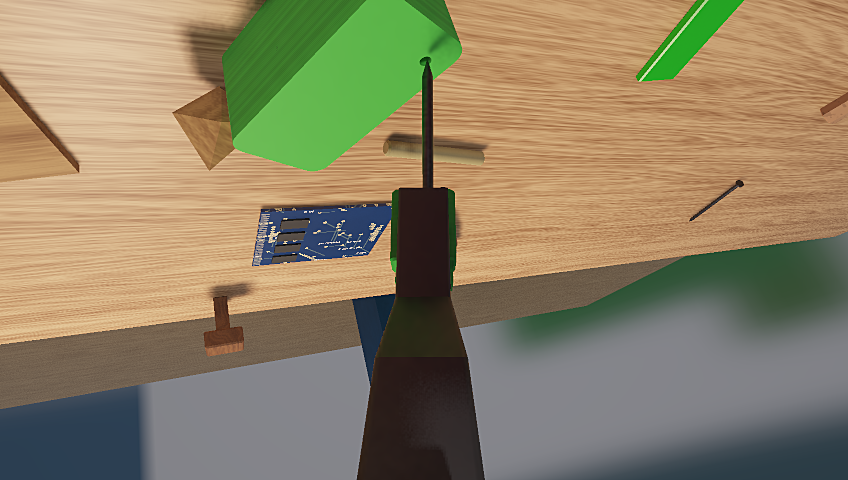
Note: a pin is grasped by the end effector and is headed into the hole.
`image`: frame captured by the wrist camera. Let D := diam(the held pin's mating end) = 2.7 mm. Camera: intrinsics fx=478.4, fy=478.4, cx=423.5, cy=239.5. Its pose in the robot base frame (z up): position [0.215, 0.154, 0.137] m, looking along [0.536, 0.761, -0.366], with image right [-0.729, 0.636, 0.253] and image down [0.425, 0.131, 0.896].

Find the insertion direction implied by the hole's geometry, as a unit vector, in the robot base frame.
[0.00, 0.00, -1.00]

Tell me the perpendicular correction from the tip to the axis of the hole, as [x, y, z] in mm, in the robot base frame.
[1.1, 1.1, 0.0]

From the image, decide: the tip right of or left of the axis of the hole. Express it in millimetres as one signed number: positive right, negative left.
0.5

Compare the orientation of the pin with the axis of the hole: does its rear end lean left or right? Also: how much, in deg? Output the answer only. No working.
17° left

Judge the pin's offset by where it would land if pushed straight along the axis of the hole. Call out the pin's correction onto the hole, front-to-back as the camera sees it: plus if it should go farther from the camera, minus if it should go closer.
+1.5 mm

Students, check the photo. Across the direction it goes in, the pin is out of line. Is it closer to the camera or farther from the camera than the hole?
Closer

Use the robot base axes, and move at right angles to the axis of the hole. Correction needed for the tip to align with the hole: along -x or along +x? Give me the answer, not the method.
+x

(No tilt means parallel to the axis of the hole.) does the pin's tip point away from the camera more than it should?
no

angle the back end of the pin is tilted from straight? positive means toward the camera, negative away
-13°

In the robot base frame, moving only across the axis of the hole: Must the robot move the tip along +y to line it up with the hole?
yes

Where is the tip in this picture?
(427,60)

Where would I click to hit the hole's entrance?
(425,61)

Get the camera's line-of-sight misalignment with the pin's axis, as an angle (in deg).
63

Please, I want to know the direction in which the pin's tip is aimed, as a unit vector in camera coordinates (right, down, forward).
[0.00, -0.99, 0.11]

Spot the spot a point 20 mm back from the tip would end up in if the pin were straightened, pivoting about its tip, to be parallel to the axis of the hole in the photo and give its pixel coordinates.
(449,127)

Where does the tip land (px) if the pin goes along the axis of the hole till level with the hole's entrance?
(426,56)
